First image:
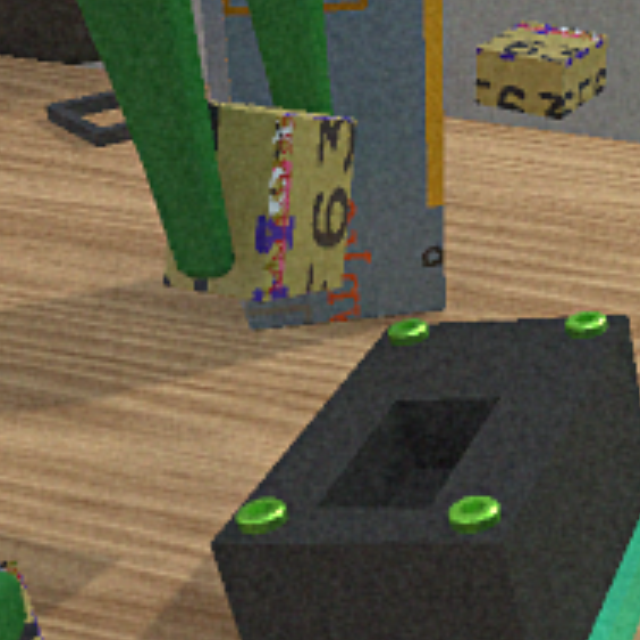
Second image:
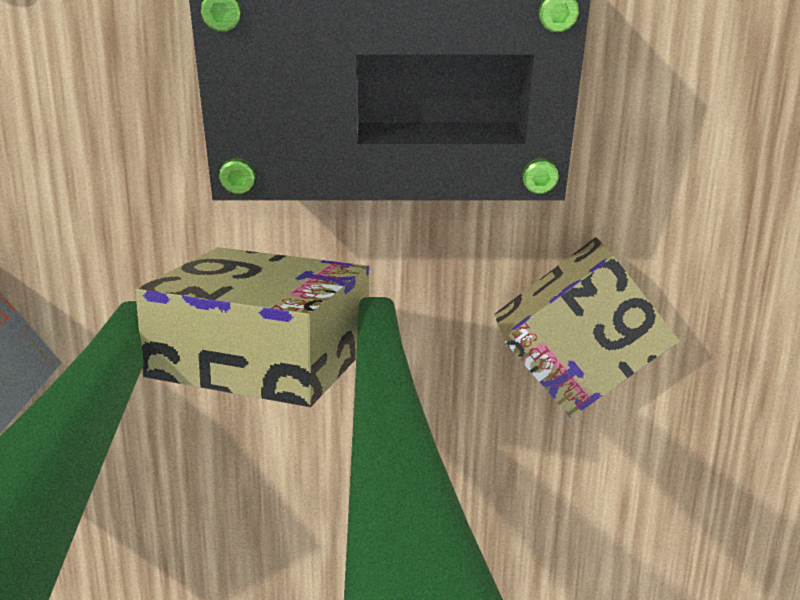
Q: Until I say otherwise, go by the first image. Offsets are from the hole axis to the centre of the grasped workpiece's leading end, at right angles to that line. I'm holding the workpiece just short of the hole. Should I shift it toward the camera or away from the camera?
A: I should shift it toward the camera.
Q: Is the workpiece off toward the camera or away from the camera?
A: away from the camera
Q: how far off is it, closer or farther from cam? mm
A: farther, 40.5 mm
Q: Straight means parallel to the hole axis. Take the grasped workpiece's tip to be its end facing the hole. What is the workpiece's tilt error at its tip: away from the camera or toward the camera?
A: The tip is off by 12° toward the camera.
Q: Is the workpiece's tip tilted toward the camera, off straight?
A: Yes.
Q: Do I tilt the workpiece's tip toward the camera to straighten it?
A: No.
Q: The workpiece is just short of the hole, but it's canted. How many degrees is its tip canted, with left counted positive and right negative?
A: +20°
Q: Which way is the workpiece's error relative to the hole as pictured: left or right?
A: Left
